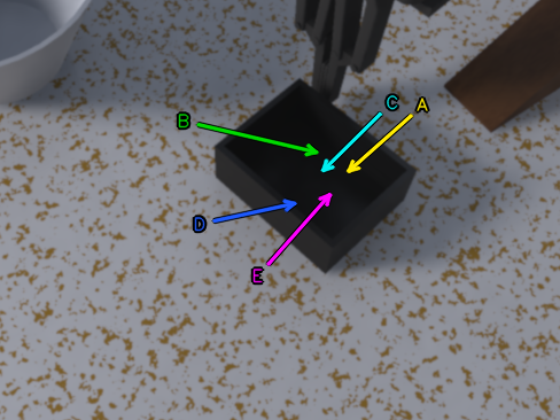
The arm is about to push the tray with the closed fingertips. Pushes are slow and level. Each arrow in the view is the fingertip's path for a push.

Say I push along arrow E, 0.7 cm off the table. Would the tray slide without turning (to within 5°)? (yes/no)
no
